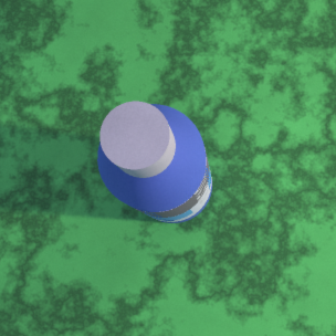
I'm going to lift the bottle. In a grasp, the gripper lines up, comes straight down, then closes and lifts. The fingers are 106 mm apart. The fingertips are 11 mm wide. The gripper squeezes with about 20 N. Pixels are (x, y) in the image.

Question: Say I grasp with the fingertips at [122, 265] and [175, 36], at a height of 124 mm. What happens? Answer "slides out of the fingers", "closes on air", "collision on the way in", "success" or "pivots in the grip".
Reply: success
